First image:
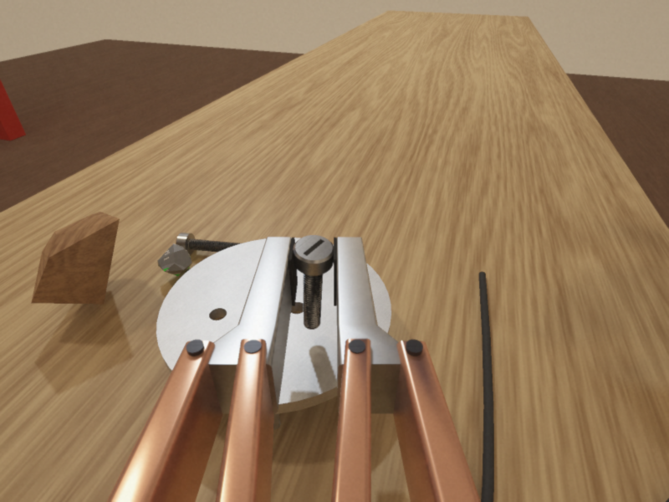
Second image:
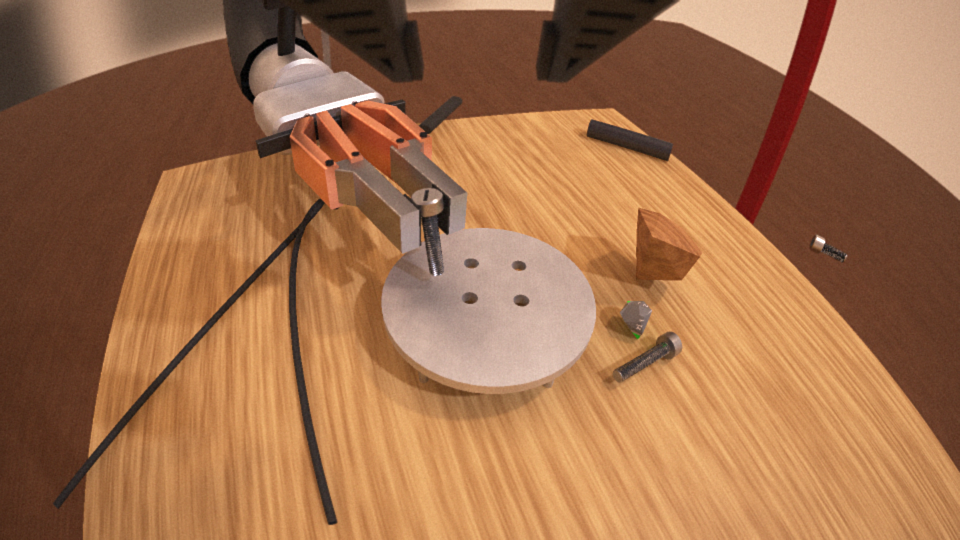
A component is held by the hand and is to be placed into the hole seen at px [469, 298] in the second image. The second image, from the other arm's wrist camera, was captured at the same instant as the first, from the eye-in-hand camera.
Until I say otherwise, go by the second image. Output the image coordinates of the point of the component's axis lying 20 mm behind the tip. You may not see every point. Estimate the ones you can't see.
(432, 240)

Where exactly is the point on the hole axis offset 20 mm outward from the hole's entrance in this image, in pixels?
(471, 270)

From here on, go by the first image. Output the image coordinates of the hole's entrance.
(297, 307)

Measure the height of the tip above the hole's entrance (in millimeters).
9.0

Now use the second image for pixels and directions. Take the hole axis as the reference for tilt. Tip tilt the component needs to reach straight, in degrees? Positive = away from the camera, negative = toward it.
+4°

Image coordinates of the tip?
(436, 271)

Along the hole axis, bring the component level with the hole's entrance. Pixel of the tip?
(437, 283)

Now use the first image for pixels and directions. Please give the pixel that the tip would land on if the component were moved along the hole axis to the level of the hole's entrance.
(312, 336)

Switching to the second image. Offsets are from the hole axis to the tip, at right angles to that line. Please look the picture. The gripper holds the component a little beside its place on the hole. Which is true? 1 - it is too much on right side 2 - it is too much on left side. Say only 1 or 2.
2

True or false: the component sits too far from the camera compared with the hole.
True

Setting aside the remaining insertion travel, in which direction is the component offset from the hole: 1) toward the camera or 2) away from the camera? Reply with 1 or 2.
2

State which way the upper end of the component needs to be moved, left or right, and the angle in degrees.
Right, 6 degrees

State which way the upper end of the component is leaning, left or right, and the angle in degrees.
Left, 6 degrees

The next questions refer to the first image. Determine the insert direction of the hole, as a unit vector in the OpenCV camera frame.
[-0.01, 0.80, 0.60]

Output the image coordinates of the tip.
(311, 322)

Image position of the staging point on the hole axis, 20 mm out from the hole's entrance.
(295, 277)
